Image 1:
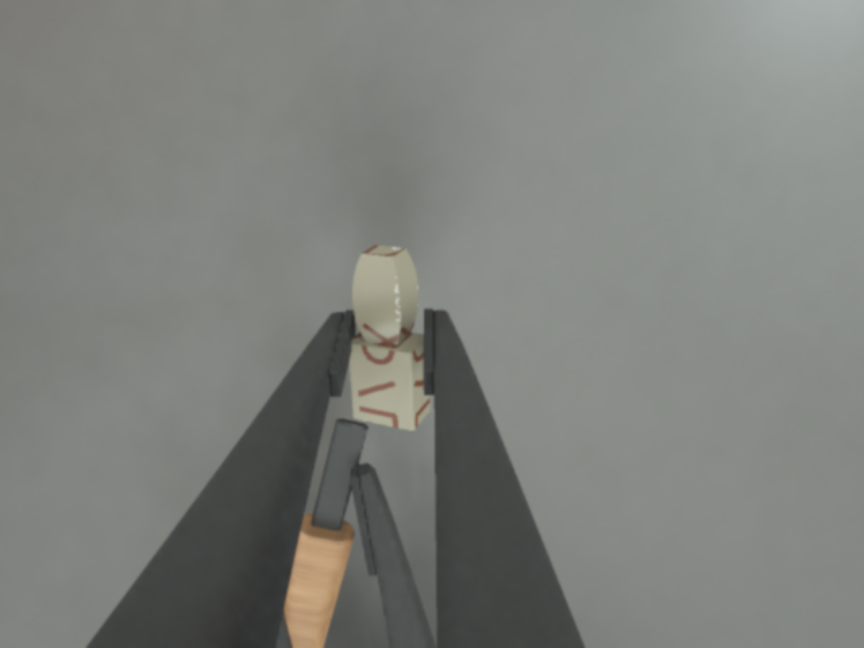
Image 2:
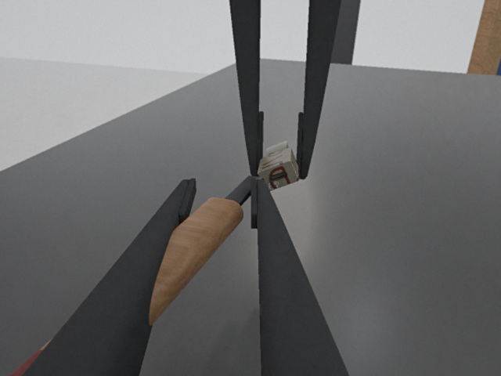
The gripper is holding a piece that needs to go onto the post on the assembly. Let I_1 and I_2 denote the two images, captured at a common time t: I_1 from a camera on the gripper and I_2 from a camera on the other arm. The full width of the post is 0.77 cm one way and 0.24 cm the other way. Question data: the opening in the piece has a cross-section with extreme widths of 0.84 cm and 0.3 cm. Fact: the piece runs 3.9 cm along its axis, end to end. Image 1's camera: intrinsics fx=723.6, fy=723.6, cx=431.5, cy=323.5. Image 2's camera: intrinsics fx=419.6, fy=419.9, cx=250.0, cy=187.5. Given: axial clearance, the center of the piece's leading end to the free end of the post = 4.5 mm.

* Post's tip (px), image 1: (352, 422)
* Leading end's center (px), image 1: (392, 414)
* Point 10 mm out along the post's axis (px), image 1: (362, 386)
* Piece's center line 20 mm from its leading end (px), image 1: (388, 335)
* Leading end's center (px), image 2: (278, 176)
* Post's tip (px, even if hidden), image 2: (256, 178)
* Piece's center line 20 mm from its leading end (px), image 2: (279, 161)
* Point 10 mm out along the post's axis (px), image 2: (263, 170)
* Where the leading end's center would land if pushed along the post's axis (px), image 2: (274, 180)
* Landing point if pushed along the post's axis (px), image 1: (387, 430)

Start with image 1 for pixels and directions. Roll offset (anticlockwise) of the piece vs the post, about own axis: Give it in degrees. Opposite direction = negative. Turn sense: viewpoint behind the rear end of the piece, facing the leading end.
-23.1

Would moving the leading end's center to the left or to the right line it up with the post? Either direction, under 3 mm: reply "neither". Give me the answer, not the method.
Left

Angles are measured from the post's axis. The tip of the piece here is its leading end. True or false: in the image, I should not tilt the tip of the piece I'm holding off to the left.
False

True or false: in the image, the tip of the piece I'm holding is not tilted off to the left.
True

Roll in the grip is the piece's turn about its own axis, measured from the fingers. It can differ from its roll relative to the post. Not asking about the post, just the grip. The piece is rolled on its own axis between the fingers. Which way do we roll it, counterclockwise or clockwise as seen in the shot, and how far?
Counterclockwise, 23.1°

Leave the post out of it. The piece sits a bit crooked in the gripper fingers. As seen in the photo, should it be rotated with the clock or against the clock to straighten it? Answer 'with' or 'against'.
against
